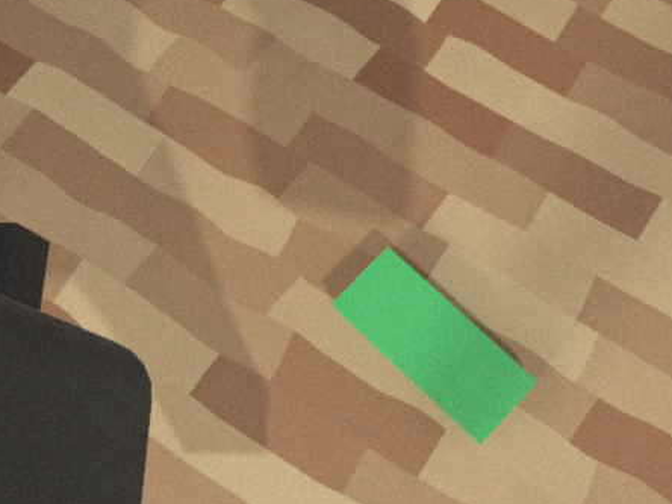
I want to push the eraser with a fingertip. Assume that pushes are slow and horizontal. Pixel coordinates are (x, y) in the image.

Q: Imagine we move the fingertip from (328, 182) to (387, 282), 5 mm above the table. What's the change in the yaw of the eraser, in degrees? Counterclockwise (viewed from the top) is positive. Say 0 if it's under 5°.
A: 0
